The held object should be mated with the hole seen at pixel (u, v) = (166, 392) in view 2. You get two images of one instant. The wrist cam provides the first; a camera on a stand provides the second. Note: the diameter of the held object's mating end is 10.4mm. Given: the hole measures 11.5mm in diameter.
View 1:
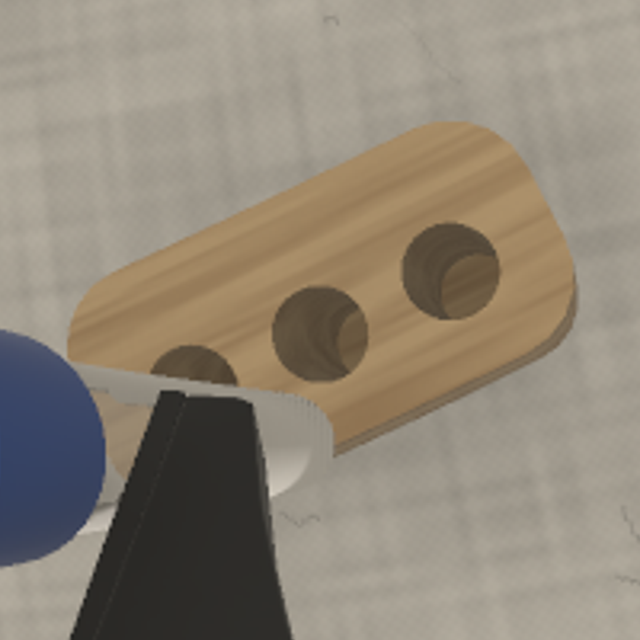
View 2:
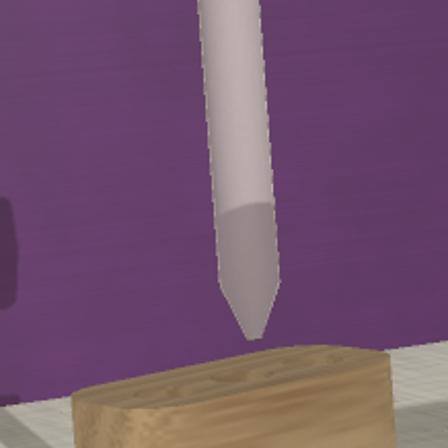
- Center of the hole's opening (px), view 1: [192, 392]
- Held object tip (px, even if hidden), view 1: [303, 441]
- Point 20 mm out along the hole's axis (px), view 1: [137, 393]
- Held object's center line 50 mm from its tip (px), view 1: [167, 446]
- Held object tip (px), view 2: [253, 338]
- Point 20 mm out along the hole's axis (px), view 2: [157, 277]
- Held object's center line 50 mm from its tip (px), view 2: [231, 45]
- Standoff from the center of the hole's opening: 8 mm
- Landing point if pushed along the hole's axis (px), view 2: [257, 387]
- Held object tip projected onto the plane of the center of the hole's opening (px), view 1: [318, 438]

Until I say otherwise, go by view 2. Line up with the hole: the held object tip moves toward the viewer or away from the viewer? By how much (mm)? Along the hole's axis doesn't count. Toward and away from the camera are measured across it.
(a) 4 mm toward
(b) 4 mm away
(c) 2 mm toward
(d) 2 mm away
d

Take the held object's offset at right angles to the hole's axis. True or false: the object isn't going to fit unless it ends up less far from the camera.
False

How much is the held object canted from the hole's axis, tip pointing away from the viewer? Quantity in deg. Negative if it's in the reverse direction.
-2

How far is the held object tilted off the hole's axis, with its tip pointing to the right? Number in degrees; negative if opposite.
0

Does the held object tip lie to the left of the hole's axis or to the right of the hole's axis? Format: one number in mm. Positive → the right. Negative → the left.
16

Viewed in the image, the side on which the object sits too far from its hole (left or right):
Right

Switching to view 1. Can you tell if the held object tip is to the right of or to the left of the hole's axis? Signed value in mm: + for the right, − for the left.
15

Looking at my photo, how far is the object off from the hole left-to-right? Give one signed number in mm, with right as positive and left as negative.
+15 mm
